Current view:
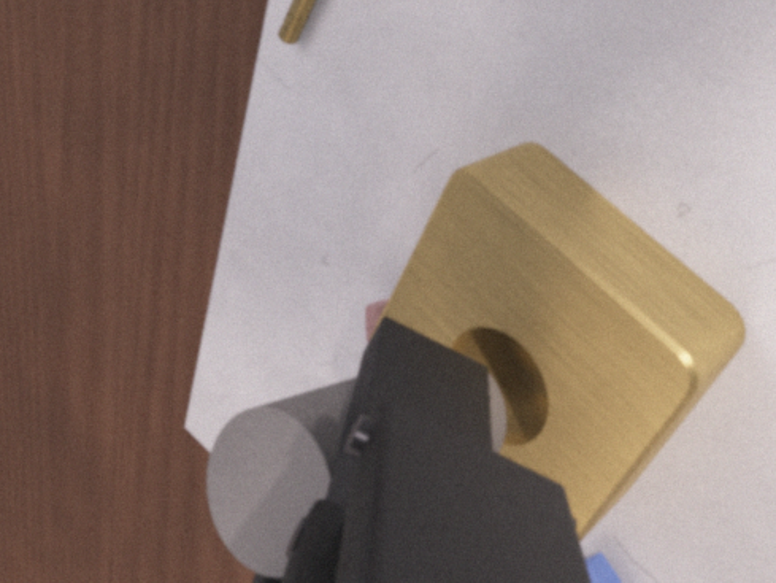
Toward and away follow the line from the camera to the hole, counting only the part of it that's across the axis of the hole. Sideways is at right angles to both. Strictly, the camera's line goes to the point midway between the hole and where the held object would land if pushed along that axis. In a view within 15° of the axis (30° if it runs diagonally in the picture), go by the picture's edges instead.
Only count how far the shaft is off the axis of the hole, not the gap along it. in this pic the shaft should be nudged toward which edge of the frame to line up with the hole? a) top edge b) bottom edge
b

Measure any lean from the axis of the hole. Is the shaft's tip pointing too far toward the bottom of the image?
Yes

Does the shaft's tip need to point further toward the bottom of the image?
No

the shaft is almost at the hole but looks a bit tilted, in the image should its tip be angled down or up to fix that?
its tip should be angled up.

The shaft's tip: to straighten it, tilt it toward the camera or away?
Toward, by 16°.
